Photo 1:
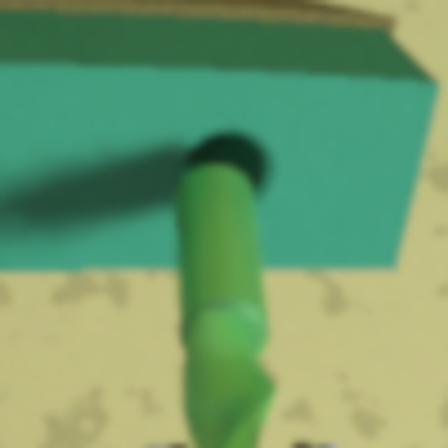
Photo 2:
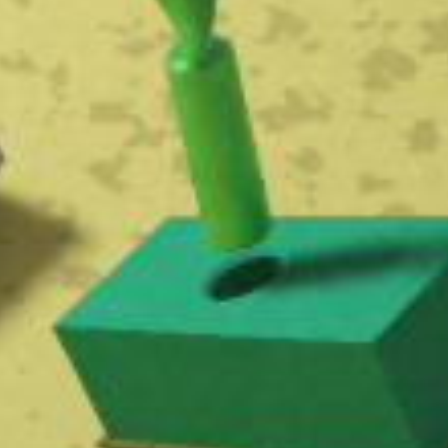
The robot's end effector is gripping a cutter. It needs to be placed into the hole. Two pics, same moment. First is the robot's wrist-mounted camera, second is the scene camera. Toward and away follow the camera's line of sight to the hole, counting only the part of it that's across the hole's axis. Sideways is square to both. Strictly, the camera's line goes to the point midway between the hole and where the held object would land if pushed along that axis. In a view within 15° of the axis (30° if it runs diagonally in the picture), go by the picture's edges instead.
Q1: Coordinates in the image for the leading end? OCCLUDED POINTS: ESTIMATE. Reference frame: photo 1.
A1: [213, 195]
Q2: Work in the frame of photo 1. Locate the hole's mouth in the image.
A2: [225, 174]
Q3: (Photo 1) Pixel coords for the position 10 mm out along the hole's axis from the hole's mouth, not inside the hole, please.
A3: [241, 202]
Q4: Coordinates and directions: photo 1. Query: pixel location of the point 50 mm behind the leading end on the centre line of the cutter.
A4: [229, 393]
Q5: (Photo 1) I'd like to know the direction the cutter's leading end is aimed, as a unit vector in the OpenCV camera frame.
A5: [0.01, -0.65, 0.76]
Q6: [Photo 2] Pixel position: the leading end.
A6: [240, 235]
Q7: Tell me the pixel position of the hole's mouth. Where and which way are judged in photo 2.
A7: [244, 273]
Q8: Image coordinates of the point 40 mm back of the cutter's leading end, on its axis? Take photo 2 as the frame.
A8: [195, 41]
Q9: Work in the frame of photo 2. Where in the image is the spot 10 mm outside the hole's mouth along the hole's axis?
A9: [223, 228]
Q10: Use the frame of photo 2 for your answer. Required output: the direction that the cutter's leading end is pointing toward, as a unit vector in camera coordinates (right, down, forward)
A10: [0.25, 0.85, 0.47]
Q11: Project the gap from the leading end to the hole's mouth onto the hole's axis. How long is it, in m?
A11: 0.009 m
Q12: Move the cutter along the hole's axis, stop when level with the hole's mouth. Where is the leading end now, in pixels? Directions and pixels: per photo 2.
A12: [259, 276]
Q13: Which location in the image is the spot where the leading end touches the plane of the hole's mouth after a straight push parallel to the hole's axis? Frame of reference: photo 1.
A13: [200, 170]
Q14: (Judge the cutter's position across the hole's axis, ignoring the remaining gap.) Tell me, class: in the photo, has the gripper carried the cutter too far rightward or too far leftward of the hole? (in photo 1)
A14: It has carried it too far leftward.
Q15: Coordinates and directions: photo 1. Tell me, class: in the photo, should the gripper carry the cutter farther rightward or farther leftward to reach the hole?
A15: It should carry it farther rightward.
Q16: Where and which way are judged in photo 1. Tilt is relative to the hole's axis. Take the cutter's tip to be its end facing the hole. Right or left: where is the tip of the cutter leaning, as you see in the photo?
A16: right
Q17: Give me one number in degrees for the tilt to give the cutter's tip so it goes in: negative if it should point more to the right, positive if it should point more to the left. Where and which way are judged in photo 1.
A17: +12°
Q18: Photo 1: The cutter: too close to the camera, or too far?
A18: Too close
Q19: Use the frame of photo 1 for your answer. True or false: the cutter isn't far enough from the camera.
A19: True
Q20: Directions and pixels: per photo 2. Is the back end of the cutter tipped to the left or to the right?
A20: right
